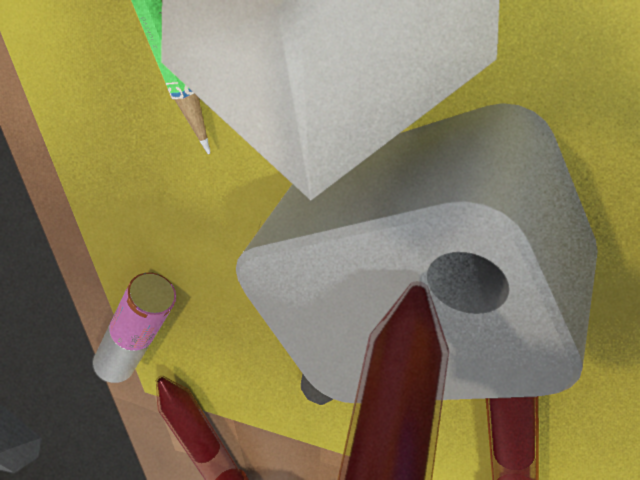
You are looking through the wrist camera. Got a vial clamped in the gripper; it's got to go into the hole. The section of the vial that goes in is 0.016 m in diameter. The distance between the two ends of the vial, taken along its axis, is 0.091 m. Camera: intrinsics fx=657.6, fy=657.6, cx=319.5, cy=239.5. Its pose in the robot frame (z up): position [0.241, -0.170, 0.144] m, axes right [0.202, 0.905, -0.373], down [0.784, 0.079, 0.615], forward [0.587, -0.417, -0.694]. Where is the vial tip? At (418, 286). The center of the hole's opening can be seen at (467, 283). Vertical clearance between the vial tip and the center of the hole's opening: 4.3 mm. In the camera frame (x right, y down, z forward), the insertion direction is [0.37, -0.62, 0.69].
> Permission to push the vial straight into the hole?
No. Tilt the vial's rear end 9.3° left and 9.6° towards the camera, pivoting on its tip. Move the vial 9.1 mm right and 1.4 mm towards the camera. Then slide it straight in.
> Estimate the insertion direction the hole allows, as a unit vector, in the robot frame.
[0.00, 0.00, -1.00]
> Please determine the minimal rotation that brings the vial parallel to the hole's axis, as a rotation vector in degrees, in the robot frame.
[6, -12, 0]
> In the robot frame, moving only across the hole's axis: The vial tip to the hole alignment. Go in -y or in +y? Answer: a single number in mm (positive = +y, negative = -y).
9.1
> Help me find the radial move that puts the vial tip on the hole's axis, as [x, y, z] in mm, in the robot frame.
[1.7, 9.1, 0.0]
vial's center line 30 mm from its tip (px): (395, 420)
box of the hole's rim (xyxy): [426, 251, 509, 313]
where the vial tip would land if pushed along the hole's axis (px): (424, 273)
